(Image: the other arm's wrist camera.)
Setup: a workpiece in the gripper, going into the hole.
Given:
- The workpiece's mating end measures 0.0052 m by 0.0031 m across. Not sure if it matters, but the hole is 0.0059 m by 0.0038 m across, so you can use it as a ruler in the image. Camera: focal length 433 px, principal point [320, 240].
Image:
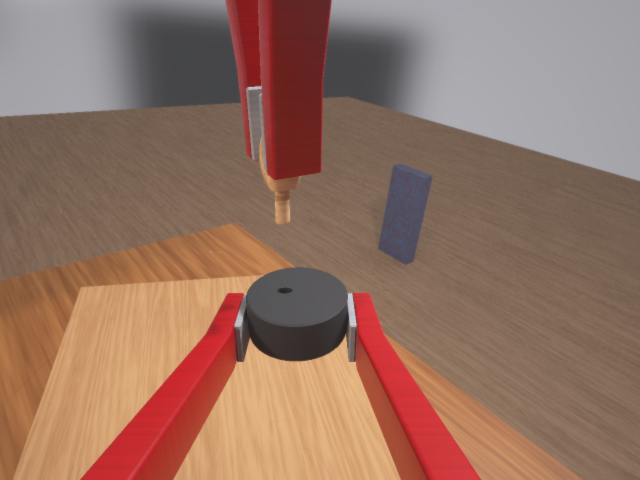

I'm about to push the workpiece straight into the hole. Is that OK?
No. Turn the workpiece 23° clockwise, as seen from its tail end. Shift the workpiece 3.0 mm toward the viewer. Then slide it straight in.

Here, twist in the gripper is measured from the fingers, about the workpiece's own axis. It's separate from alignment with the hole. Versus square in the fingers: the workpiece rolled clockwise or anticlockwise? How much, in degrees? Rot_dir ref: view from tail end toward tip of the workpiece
Can't tell exactly from this view: probably between 20° clockwise and 10° anticlockwise. I'd look again from closer, or from another side.

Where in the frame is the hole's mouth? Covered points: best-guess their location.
[284, 290]

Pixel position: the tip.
[282, 221]

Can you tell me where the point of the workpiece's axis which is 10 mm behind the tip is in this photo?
[282, 195]

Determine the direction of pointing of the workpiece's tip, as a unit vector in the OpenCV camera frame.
[-0.02, 0.88, 0.47]

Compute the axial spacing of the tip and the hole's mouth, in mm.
27.1

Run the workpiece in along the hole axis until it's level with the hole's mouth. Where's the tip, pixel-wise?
[285, 286]

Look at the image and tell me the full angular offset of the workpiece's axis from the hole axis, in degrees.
1
